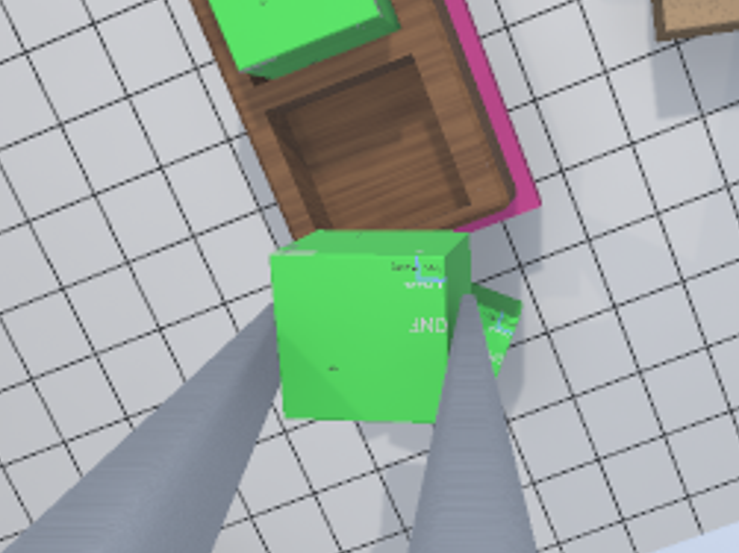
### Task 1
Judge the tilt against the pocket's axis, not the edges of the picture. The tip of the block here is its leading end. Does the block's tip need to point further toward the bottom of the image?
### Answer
Yes
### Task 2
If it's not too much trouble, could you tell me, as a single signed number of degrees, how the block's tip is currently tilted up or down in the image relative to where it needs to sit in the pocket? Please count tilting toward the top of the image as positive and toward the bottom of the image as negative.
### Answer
+4°
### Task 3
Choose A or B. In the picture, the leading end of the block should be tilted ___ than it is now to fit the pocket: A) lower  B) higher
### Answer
A
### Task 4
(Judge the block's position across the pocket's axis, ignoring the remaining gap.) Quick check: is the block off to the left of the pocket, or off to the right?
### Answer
It's off to the right.
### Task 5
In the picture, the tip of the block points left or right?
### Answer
right
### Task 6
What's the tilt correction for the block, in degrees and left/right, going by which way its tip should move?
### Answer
4° left
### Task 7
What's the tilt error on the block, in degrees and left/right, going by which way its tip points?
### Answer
4° right
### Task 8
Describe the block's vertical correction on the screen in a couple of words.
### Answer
Move it up
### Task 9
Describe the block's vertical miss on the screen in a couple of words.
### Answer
Too far down
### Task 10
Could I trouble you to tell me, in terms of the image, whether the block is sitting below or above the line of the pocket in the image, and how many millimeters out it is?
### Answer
Below, 40 mm
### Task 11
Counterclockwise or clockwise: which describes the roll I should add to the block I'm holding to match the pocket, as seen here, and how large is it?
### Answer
Counterclockwise, 21°.
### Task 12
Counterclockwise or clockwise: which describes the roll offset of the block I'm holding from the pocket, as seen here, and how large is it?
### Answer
Clockwise, 21°.
